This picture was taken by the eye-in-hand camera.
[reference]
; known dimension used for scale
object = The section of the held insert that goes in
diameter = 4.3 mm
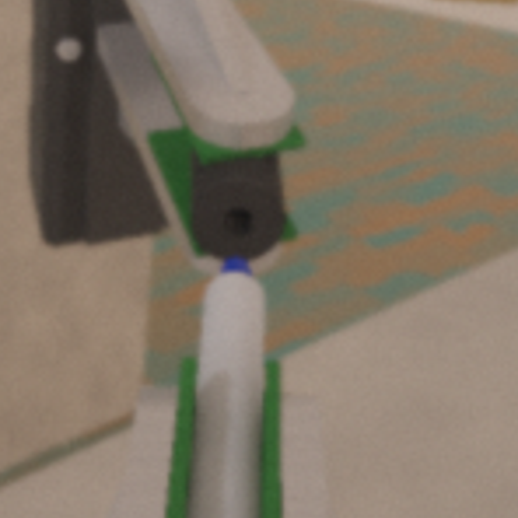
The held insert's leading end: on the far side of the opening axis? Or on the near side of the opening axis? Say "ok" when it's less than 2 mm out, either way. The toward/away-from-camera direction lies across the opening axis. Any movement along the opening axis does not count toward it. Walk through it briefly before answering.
Tip at [236, 270], opening at [238, 222]
Gap along the axis ≈ 11.9 mm
Pushed straight in, it lands at [233, 214]
Its miss has a component of 8.7 px to the near side
Scale that way ≈ 5.96 px/mm
Offset = 8.7 / 5.96 = 1.5 mm
Answer: ok
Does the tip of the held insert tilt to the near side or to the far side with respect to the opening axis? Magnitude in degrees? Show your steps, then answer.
If it were straight, the held insert would be seen about 39° from end-on
It's seen about 42° from end-on
Its rear end leans 42 - 39 = 3° to the far side, so its tip points to the near side
Answer: Near side, 3°
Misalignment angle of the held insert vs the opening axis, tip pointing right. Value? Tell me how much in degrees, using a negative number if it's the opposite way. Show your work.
Tip at [236, 270]
30 mm back along its center line: [225, 477]
If it were straight, that would be at [244, 466]
The difference has a component of 19.1 px left
At about 9.27 px/mm, that's 19.1 / 9.27 = 2.1 mm
Its rear end leans asin(2.1 / 30) = 4° that way, so its tip points right
Answer: +4
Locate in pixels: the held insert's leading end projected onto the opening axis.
[241, 279]
